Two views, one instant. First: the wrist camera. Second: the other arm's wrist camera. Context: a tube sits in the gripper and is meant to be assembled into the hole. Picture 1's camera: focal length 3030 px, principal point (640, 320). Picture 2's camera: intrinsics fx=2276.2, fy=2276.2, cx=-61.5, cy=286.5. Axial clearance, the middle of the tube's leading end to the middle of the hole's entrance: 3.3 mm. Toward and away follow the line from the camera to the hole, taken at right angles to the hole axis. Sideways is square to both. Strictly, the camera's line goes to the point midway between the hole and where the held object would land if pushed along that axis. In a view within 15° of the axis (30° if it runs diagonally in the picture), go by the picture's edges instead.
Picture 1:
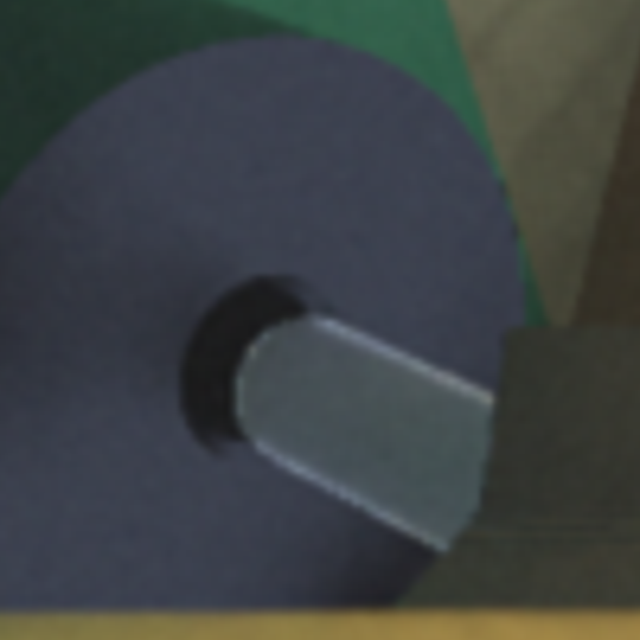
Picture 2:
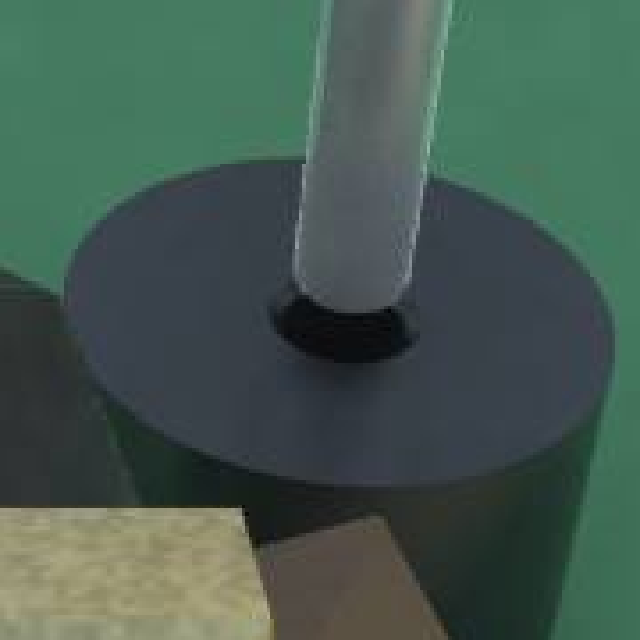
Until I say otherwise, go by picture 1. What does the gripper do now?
It's lined up and straight, so slide it straight in.
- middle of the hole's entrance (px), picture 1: (262, 368)
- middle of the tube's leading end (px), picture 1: (292, 384)
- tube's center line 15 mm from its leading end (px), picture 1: (444, 460)
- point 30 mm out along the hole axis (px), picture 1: (576, 528)
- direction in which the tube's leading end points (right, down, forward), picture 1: [-0.65, -0.27, 0.71]
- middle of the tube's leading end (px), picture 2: (349, 281)
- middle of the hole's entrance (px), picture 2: (345, 316)
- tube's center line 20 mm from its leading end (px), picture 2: (380, 55)
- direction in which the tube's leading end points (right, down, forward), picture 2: [0.00, 0.80, 0.60]
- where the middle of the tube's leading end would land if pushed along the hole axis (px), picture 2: (345, 315)
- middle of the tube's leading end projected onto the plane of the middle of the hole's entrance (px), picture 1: (261, 368)
